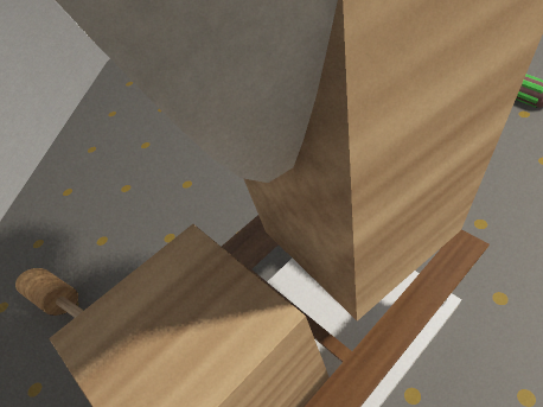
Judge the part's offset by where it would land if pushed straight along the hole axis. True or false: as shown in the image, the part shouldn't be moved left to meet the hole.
False
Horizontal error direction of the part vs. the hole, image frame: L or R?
R
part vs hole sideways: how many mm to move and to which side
5.3 mm, left
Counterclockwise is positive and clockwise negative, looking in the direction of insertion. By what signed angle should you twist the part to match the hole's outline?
+7°
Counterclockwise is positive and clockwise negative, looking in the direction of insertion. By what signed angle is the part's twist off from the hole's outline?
-7°
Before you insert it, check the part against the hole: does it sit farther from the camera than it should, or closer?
Closer
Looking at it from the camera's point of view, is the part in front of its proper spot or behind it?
front
